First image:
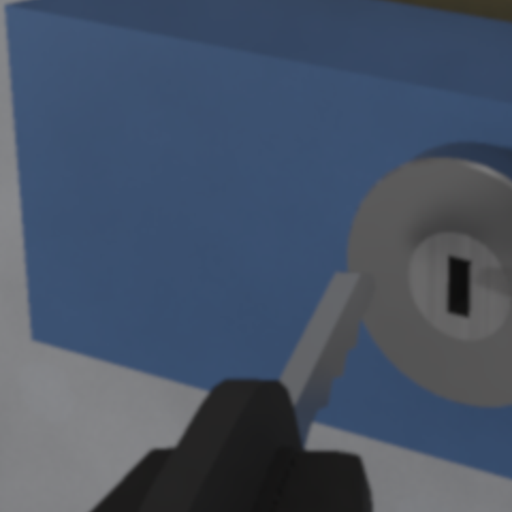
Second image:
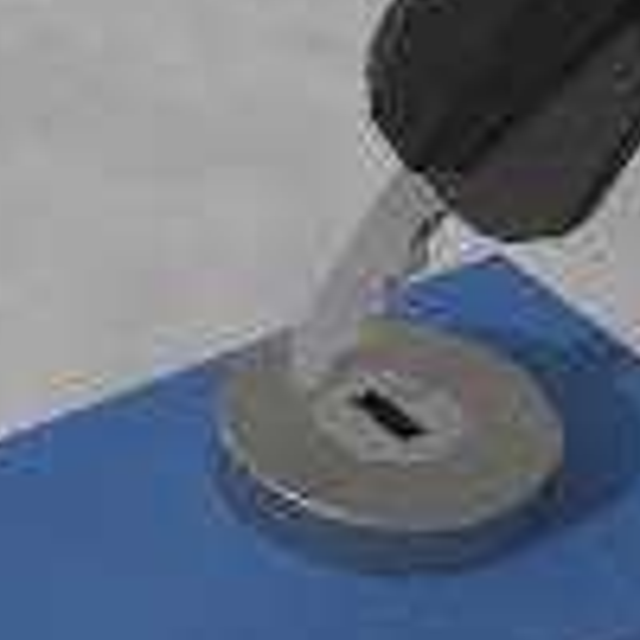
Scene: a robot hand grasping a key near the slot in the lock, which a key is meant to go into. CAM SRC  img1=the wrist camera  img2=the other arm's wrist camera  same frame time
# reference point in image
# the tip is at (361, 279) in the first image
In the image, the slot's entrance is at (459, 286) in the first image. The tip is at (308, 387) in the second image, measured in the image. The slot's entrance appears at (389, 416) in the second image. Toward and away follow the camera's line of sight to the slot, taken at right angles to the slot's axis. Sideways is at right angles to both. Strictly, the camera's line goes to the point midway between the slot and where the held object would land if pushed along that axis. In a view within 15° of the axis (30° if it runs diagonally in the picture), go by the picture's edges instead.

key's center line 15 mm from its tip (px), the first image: (312, 380)
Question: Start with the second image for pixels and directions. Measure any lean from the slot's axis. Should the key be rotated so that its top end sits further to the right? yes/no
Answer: no
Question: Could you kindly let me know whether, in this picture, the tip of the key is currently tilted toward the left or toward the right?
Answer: The tip is tilted toward the left.
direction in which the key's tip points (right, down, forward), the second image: [-0.39, 0.74, 0.54]
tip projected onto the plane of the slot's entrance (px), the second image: (300, 439)
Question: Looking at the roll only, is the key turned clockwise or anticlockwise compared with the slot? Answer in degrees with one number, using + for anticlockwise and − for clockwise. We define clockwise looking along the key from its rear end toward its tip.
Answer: 2
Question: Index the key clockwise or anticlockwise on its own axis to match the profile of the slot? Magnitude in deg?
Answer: 2 deg clockwise
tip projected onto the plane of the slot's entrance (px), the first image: (391, 259)
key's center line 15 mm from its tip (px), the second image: (394, 254)
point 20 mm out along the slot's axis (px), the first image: (344, 376)
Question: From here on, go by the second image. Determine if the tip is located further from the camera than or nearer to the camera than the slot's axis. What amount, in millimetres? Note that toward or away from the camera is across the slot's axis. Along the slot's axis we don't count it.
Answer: 5 mm nearer
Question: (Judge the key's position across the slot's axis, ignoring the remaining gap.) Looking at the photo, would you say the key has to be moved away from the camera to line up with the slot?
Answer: Yes
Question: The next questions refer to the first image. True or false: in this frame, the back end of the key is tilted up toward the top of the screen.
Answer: False
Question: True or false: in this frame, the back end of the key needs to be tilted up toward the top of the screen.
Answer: True
